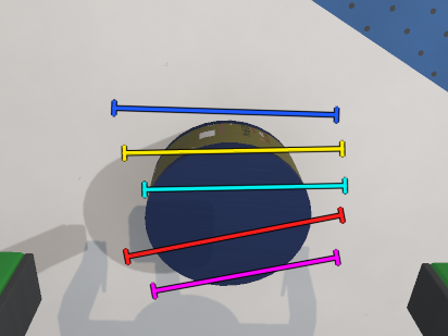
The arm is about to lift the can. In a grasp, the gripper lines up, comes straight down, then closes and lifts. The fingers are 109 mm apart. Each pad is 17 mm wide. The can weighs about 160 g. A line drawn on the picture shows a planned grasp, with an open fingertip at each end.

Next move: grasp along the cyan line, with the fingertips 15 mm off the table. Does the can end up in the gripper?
Yes
